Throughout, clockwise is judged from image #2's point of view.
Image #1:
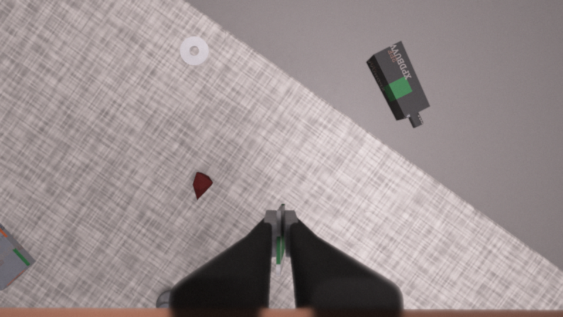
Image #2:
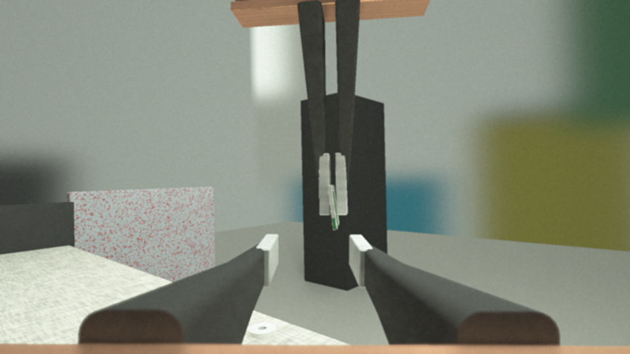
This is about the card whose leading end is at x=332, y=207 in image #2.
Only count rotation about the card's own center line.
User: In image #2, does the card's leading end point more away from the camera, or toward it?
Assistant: Toward
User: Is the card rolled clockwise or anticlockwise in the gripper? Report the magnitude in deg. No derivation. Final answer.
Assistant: Anticlockwise, 6 degrees
